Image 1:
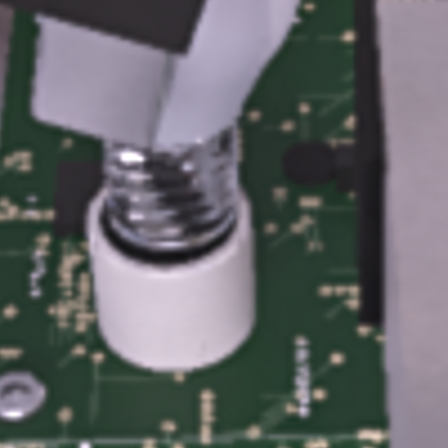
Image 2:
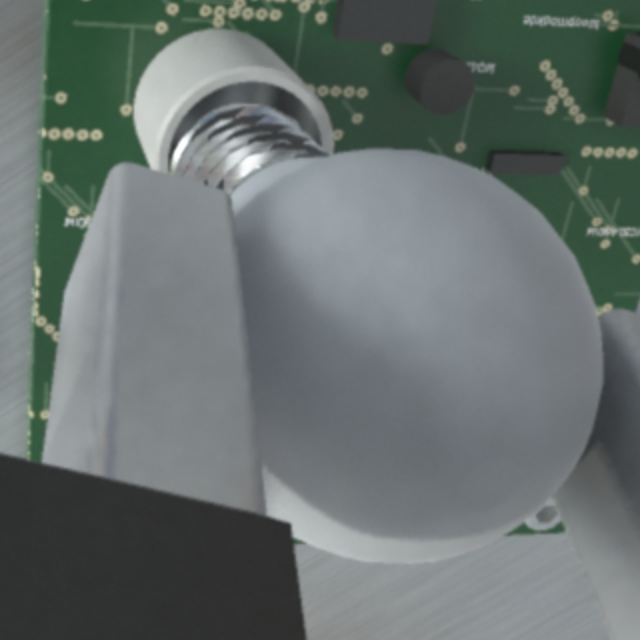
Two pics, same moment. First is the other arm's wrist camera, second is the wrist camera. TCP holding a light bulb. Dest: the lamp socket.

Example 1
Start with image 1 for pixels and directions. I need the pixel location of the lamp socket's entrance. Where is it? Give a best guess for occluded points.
[169, 215]
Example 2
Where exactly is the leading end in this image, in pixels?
[173, 211]
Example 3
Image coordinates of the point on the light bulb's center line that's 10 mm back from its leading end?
[170, 136]
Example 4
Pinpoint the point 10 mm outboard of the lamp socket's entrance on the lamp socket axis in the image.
[163, 147]
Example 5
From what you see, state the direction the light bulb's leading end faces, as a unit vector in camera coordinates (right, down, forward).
[-0.01, 0.80, 0.60]
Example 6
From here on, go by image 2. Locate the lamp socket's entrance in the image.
[245, 157]
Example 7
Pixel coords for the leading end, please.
[237, 169]
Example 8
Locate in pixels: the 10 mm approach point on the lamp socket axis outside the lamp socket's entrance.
[272, 198]
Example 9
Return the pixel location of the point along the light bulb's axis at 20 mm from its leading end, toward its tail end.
[321, 274]
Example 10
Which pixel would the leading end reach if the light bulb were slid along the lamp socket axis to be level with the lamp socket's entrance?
[233, 162]
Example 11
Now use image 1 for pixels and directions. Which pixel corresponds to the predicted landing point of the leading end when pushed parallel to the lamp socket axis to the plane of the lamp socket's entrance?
[174, 222]
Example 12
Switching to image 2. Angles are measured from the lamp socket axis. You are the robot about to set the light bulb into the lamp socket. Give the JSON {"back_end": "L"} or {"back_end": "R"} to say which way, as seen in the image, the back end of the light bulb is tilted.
{"back_end": "R"}
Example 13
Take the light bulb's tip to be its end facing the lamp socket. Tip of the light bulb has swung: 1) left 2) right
1
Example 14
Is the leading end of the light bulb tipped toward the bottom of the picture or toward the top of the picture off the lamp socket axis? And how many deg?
up, 2 degrees
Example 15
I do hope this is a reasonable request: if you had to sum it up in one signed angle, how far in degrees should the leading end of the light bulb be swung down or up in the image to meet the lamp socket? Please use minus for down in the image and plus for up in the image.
-2°
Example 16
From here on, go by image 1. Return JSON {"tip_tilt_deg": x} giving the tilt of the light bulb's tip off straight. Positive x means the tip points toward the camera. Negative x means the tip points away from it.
{"tip_tilt_deg": 6}
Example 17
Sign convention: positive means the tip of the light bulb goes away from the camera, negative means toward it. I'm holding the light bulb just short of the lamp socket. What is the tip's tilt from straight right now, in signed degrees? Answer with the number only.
-6
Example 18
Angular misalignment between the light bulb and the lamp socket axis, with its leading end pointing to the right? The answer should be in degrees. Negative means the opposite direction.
-2
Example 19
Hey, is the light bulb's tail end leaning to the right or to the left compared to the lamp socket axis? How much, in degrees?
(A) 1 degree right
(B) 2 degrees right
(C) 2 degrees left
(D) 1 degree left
B
